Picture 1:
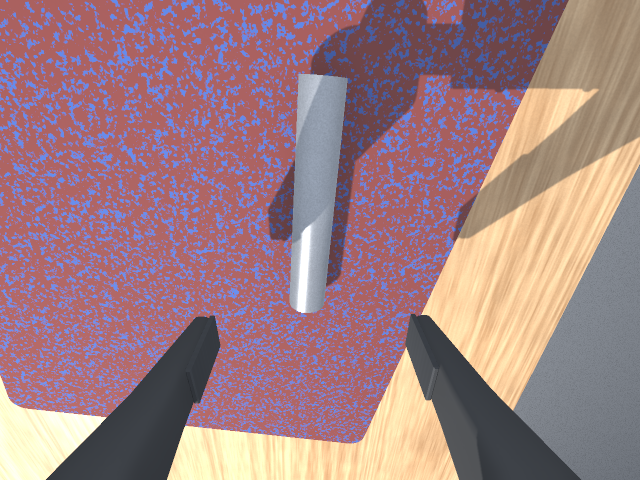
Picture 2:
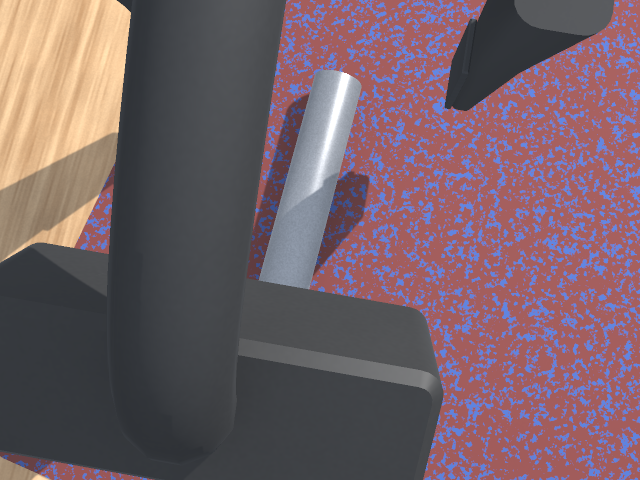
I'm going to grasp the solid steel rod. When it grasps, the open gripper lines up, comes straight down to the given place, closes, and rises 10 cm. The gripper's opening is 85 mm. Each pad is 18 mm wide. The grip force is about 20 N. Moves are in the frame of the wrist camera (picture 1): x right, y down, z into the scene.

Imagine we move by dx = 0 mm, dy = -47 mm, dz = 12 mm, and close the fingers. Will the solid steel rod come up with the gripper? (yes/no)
yes

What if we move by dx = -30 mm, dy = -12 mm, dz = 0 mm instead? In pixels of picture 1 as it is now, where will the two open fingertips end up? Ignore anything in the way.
(151, 303) and (341, 302)
